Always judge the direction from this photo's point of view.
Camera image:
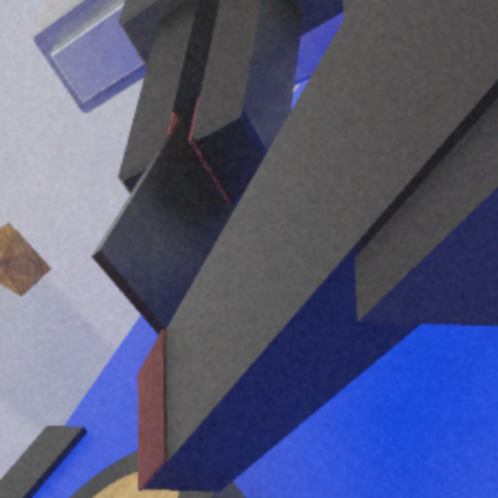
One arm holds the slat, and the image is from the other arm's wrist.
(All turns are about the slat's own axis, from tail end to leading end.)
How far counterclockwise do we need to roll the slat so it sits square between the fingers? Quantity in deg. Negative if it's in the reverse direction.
-12
